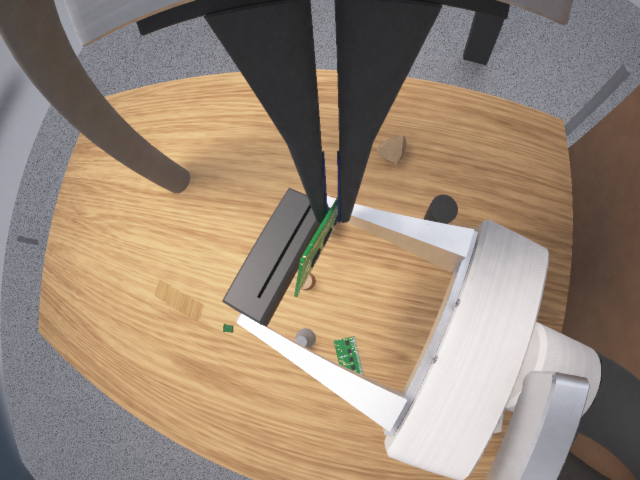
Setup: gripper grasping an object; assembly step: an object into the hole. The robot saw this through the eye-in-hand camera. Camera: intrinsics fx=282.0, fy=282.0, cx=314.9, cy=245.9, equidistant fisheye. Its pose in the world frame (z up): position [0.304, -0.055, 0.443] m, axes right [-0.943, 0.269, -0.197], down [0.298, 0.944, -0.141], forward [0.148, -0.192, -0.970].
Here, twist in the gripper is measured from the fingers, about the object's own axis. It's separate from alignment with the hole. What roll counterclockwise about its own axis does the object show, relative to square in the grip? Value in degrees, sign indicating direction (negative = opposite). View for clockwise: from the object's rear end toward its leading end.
-24
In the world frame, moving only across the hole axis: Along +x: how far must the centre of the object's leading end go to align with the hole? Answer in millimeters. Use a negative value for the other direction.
21
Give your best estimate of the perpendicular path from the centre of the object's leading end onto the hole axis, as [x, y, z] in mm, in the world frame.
[20.9, -10.0, 2.2]
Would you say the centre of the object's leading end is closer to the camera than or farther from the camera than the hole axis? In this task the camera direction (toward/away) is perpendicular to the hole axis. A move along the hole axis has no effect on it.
closer
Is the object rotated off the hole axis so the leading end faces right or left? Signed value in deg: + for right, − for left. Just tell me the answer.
-16
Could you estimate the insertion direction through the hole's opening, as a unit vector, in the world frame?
[0.17, 0.14, -0.98]
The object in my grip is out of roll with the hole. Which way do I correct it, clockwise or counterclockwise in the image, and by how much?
Clockwise, by 3°.
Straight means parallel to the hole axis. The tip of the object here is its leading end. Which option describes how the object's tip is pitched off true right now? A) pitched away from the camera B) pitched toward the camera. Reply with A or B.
B
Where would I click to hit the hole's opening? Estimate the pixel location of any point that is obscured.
[286, 248]
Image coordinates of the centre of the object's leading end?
[323, 246]
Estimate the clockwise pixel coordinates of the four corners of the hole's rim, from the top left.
[310, 203], [313, 204], [260, 297], [257, 295]
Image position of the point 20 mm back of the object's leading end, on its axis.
[329, 223]
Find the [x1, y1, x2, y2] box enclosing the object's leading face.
[295, 207, 345, 295]
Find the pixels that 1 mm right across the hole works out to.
1.7
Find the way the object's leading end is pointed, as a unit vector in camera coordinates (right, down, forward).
[-0.13, 0.55, 0.82]
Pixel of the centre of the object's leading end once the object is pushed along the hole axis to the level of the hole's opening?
[324, 254]
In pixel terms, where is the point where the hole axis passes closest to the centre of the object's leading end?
[281, 240]
